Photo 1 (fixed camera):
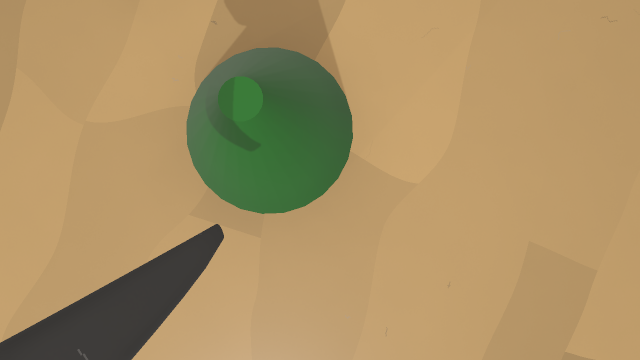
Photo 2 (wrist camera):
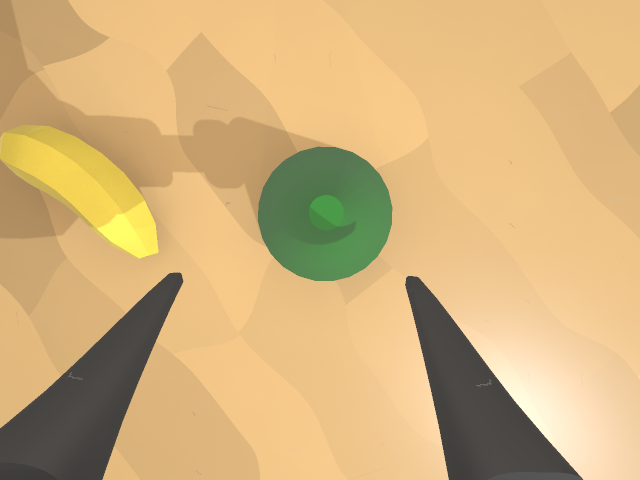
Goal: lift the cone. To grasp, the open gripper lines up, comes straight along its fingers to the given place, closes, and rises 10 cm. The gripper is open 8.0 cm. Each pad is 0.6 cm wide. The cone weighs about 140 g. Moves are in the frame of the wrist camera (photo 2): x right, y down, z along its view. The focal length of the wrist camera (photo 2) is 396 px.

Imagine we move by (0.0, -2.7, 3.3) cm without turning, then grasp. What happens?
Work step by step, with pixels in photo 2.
Open fingertips: (209, 208) and (390, 211)
Their height above the table: 5.9 cm
Way in: clear.
The fingers overlap it by 2.1 cm from their tips.
Width at the pads: 3.1 cm
Once gripped, the pads press on it about 20° from head-on.
Weight: about 140 g
Center of mass: (325, 214)
The pads can hold that.
Answer: It's held firmly, and lifts cleanly.
